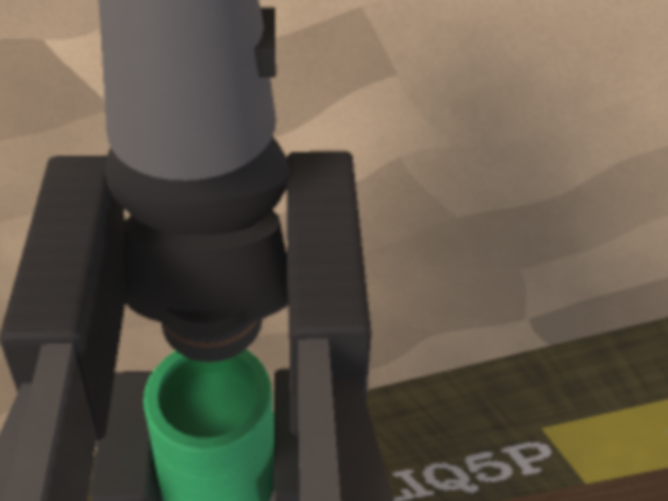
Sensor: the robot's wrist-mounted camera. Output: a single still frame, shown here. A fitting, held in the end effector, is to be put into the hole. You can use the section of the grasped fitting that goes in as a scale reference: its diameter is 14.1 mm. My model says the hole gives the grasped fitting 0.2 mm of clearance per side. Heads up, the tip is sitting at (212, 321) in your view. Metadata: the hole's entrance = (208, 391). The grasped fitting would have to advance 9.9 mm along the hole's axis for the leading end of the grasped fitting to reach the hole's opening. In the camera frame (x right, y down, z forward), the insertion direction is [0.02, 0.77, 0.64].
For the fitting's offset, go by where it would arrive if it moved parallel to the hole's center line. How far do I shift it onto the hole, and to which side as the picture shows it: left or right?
2 mm to the left
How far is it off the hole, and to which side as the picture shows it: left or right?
2 mm to the right
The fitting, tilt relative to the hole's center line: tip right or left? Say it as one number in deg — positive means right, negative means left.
-0.1
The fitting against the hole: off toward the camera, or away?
away
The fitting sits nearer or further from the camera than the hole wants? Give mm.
Further, 4 mm.
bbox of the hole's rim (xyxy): [157, 349, 258, 437]
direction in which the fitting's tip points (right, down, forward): [0.01, 0.77, 0.64]
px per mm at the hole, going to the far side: 6.1
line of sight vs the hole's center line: 33.6 degrees
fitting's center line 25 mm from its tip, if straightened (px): (199, 193)
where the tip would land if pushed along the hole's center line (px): (217, 363)
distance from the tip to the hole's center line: 5 mm
